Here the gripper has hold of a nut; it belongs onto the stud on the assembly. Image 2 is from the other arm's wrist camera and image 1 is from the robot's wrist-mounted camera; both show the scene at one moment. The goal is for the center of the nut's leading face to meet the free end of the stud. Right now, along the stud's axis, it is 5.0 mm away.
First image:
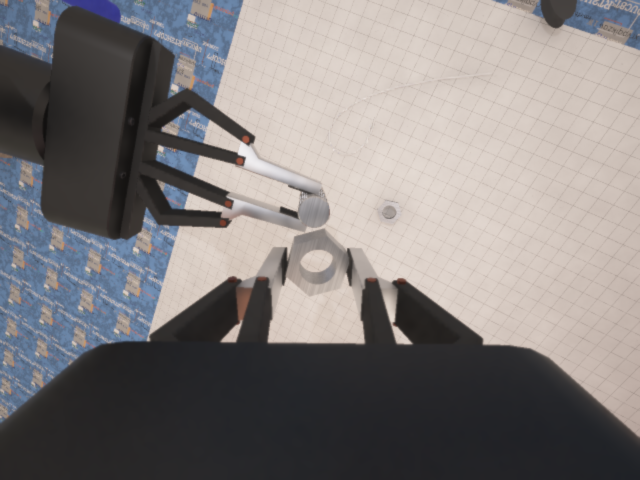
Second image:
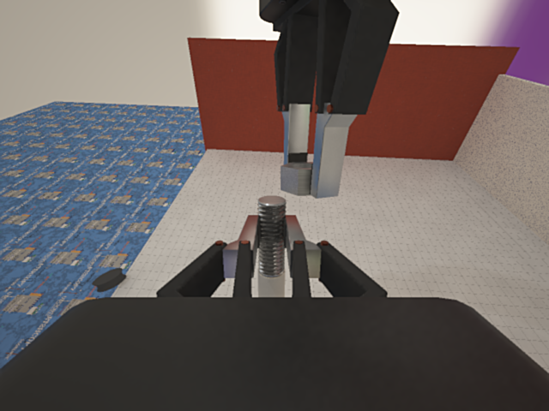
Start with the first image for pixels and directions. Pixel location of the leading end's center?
(316,256)

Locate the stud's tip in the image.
(313,212)

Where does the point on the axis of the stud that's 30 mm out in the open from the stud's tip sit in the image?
(314,222)

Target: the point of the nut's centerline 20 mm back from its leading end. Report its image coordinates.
(317,267)

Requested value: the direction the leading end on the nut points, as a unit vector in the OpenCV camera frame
[-0.07, -0.30, 0.95]

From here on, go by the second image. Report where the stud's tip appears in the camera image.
(271,199)

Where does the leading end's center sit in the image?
(306,189)

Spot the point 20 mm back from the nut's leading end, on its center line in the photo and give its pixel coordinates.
(307,165)

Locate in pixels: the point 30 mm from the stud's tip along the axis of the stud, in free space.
(272,162)

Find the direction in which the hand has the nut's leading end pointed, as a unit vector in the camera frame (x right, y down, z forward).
[0.01, 0.95, 0.32]

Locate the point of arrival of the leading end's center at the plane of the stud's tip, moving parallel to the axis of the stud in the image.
(306,195)

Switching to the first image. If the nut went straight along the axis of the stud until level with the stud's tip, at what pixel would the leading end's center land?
(315,254)

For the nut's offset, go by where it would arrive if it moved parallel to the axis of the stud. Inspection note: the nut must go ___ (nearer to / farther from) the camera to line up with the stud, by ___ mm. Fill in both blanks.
Nearer to, 31.6 mm

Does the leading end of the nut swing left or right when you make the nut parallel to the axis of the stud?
Right
